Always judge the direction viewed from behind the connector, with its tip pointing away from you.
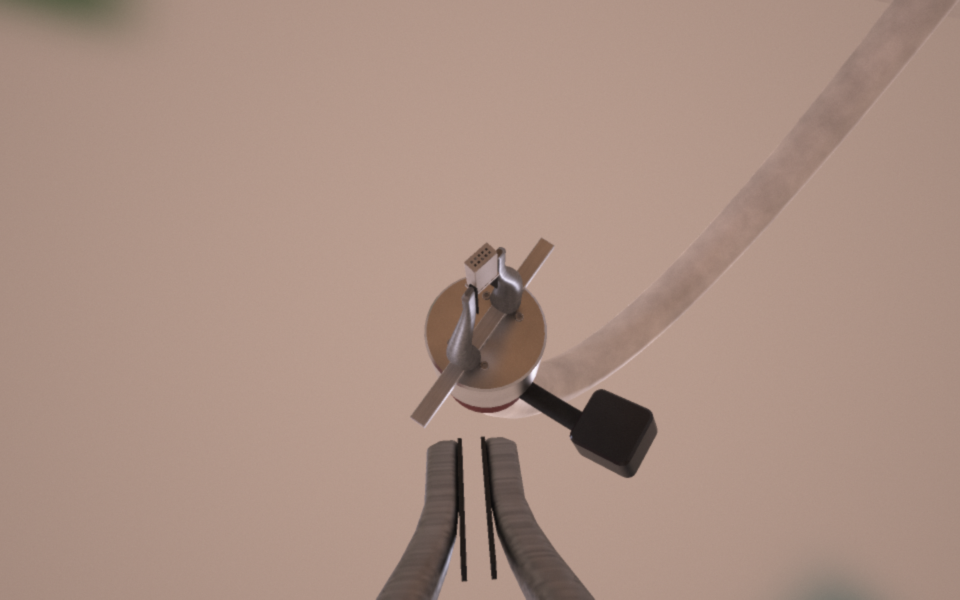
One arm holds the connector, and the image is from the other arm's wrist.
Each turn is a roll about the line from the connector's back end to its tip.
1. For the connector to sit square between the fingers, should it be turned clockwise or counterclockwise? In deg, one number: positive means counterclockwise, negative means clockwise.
-11
